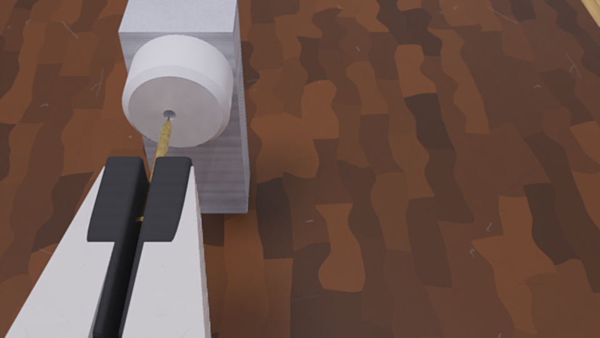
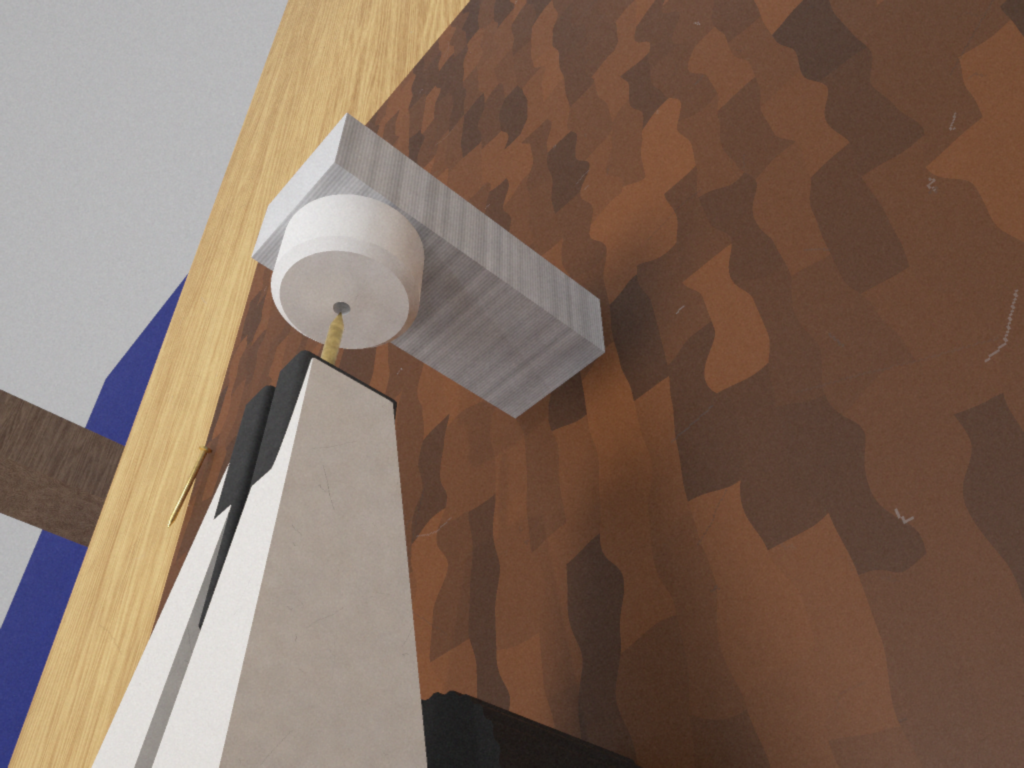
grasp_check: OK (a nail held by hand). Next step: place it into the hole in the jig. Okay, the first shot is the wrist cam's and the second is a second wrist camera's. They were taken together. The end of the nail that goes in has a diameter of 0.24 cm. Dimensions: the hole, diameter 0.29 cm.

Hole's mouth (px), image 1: (169, 114)
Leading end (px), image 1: (168, 118)
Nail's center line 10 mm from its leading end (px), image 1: (162, 147)
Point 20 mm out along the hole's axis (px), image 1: (156, 179)
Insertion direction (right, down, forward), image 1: [0.00, -0.72, 0.70]
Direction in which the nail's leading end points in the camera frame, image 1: [0.00, -0.68, 0.73]
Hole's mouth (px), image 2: (341, 308)
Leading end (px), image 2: (340, 313)
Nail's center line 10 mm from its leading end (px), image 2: (329, 353)
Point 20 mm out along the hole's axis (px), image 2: (323, 396)
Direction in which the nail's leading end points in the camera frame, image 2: [0.03, -0.69, 0.72]
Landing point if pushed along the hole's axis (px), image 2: (341, 308)
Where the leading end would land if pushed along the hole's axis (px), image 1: (169, 114)
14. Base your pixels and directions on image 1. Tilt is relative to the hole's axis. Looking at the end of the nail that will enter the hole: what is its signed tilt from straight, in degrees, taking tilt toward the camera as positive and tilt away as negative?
-2°
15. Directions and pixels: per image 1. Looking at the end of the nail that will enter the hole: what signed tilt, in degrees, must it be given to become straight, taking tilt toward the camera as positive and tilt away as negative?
2°
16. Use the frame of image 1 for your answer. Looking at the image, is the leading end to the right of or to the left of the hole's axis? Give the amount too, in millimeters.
0.0 mm
